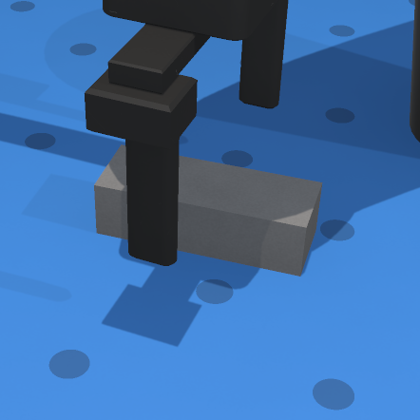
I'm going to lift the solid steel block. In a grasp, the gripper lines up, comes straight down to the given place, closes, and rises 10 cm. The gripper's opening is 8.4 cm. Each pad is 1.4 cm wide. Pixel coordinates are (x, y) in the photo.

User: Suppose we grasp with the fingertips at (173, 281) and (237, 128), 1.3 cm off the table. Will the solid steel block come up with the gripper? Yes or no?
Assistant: Yes
